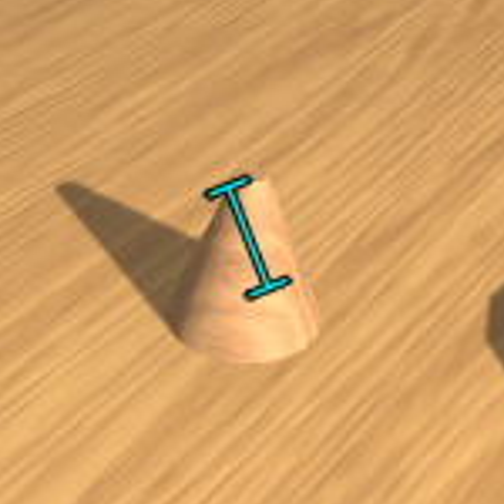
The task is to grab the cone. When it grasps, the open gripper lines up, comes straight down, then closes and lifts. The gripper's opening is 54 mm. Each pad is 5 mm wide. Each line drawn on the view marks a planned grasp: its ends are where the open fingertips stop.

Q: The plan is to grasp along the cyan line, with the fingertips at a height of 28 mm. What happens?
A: It's held firmly, and lifts cleanly.
